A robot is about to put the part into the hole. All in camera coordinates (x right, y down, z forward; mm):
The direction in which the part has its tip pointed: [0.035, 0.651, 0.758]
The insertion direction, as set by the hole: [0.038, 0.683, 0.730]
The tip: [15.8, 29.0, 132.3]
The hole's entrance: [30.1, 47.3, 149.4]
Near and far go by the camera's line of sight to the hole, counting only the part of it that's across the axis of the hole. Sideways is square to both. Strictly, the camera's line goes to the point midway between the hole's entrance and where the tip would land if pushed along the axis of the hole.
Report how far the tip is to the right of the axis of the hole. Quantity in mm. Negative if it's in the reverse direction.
-13.3

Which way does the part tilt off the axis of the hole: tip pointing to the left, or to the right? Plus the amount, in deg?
1 degree left

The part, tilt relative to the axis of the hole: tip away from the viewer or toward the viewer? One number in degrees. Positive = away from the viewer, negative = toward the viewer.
2
